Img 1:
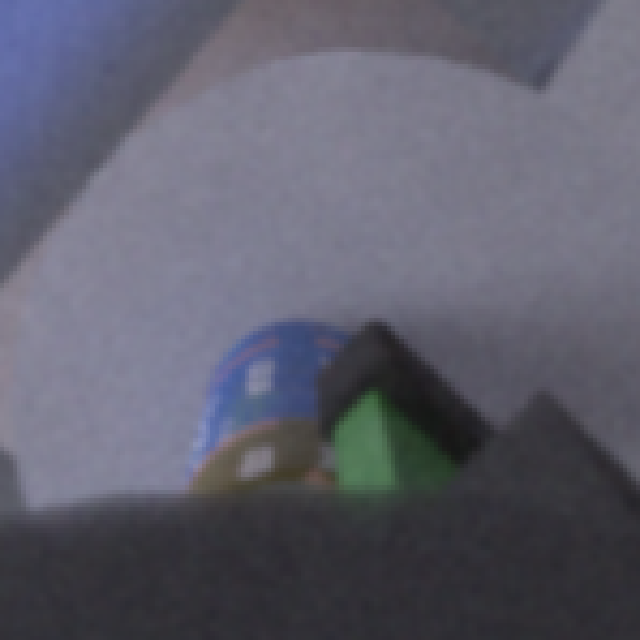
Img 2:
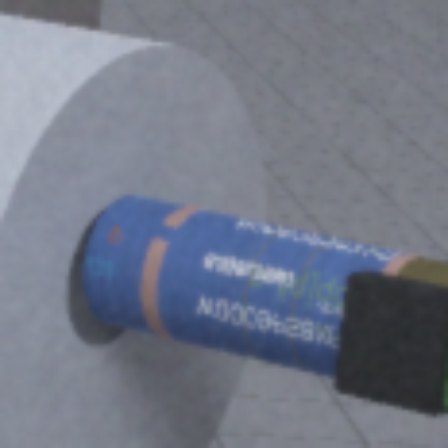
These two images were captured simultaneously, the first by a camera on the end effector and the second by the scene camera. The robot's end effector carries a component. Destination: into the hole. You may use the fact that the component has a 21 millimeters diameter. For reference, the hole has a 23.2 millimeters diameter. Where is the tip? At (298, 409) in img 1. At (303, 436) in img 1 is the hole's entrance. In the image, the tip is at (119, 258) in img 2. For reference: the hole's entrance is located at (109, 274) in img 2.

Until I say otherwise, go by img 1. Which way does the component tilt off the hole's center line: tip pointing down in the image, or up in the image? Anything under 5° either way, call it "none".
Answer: none
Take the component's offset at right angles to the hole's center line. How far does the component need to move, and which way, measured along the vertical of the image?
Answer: 3.2 mm toward the bottom
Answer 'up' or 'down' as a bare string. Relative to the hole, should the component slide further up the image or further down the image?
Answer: down
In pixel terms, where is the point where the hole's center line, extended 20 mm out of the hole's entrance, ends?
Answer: (303, 479)
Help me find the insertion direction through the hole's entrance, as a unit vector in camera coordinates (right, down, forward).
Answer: [0.00, -0.14, 0.99]
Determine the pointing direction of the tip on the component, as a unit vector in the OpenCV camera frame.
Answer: [0.00, -0.14, 0.99]
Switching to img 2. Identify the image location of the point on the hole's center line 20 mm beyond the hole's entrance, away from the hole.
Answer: (211, 298)
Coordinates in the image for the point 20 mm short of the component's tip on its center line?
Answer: (221, 282)
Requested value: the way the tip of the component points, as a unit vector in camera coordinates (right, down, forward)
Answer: [-0.84, -0.05, 0.55]
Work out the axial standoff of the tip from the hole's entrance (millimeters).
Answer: 0.2
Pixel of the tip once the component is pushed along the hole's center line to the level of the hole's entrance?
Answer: (118, 258)
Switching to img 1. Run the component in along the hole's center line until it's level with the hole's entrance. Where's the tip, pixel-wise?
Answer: (298, 409)
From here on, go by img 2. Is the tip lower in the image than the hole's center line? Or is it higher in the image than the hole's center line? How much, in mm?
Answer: 2.9 mm higher
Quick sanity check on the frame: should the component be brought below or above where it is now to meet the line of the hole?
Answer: Below
